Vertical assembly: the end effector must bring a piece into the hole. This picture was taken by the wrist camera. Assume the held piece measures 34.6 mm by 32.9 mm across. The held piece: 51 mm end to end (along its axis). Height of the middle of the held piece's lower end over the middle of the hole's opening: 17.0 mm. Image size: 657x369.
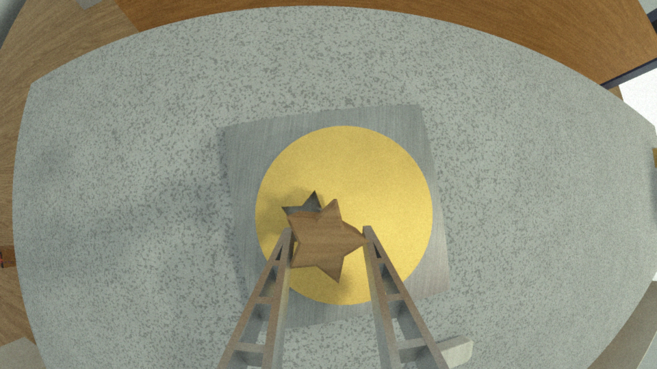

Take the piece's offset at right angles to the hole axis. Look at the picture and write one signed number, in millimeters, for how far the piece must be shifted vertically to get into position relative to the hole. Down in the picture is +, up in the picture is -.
-3 mm
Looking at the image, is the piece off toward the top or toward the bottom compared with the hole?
It's off toward the bottom of the image.
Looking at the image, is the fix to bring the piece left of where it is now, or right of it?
The fix is to bring it left.
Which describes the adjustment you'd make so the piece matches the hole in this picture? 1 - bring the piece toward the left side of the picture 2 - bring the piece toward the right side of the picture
1
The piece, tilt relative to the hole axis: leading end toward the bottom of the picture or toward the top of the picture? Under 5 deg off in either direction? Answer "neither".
neither
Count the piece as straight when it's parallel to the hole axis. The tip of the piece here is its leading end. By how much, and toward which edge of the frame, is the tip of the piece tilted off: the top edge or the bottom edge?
2.3° toward the top edge
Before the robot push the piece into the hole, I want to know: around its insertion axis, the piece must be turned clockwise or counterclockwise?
Counterclockwise
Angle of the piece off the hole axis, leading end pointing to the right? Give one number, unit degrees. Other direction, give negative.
5.3
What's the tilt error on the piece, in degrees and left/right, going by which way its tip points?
5.3° right
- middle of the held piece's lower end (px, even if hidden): [324, 228]
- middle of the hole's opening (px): [309, 221]
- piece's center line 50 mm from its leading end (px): [323, 242]
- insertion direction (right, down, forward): [-0.11, 0.11, 0.99]
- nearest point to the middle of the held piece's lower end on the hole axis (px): [310, 223]
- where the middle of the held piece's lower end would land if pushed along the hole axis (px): [322, 226]
